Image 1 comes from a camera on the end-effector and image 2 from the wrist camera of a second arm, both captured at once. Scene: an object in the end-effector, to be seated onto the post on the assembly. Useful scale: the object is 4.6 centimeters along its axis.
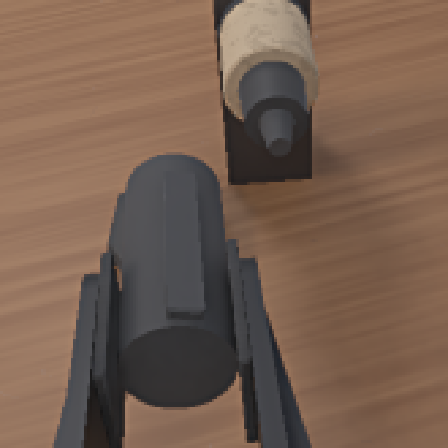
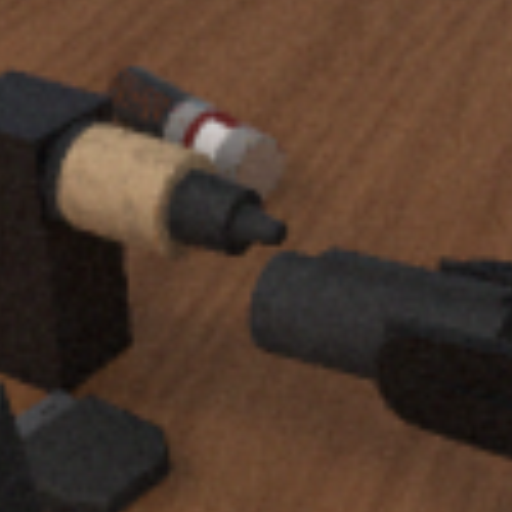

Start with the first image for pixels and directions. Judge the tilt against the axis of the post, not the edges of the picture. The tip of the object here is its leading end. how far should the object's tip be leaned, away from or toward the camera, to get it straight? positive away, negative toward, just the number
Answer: -3°
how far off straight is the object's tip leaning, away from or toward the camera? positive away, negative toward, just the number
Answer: +3°
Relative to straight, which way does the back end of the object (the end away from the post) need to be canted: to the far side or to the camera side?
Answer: Far side
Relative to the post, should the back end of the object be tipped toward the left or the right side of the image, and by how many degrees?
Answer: Toward the left side, 2 degrees
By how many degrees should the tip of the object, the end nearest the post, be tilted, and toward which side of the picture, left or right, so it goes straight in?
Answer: 2° to the right
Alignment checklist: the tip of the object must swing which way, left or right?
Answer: right
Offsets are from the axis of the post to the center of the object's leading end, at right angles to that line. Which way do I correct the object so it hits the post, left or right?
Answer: right
